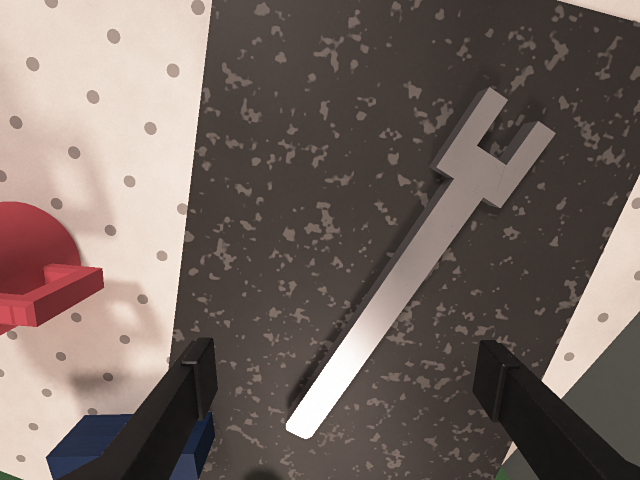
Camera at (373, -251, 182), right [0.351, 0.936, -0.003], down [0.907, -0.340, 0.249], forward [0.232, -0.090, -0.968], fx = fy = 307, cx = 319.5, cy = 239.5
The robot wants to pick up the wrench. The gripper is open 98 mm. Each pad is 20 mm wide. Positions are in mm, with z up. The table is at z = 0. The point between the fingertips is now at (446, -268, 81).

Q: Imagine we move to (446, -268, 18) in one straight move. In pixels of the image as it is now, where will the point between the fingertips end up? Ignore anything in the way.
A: (337, 294)

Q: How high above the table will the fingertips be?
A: 18 mm

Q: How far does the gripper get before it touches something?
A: All the way
